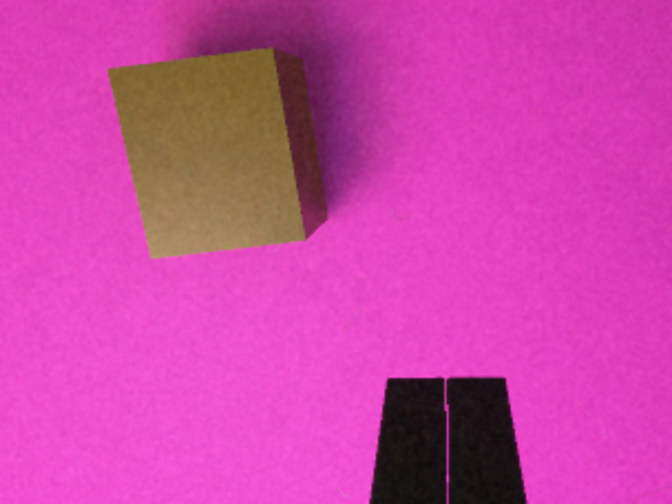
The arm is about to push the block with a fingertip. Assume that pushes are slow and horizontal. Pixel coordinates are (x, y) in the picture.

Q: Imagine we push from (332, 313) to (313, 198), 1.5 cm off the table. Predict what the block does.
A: It slides, and turns counterclockwise by about 15° (seen from above).

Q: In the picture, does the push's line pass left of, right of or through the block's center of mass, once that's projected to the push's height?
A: Right of it

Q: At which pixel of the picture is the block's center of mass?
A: (231, 152)

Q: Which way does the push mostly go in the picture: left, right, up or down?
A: up
